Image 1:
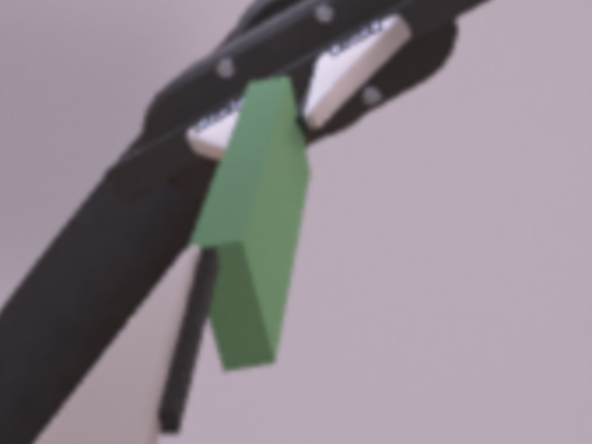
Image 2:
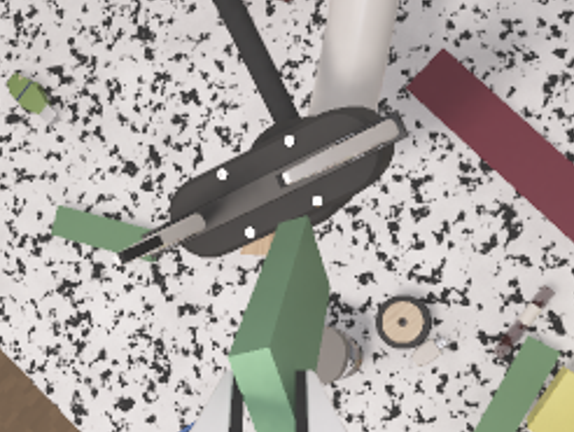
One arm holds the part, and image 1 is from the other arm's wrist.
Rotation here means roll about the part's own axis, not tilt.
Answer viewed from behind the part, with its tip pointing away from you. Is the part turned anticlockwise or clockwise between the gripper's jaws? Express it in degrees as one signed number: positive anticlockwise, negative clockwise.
17.9
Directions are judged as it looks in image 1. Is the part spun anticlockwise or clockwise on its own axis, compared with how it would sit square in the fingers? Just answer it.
Clockwise
